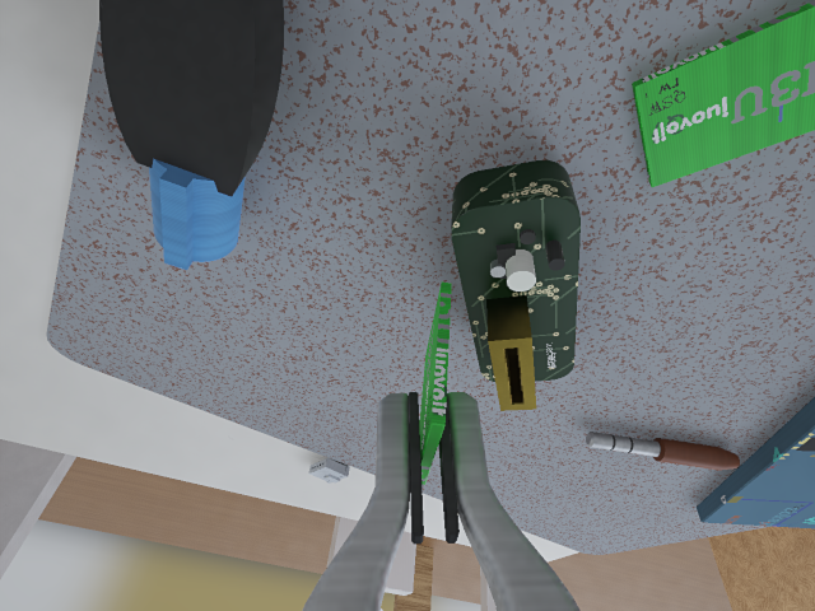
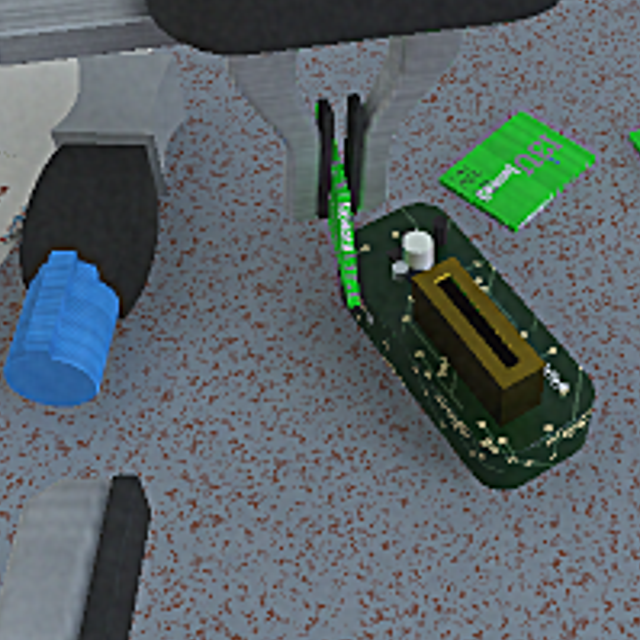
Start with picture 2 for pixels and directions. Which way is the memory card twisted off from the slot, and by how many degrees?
Clockwise, 20°

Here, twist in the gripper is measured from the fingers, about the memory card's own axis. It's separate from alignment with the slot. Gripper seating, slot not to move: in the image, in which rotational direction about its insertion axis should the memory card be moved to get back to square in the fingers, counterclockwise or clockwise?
Counterclockwise

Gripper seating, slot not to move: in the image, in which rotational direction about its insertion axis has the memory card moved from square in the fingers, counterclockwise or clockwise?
Clockwise

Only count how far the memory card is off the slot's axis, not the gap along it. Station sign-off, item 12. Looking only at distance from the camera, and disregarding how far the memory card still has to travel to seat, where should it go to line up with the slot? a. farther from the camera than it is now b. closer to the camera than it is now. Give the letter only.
b

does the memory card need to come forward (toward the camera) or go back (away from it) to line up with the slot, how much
forward, 14.5 mm

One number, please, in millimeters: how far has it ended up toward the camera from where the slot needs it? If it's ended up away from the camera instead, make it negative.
-14.5 mm

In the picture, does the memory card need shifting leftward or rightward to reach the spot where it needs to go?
It needs shifting rightward.
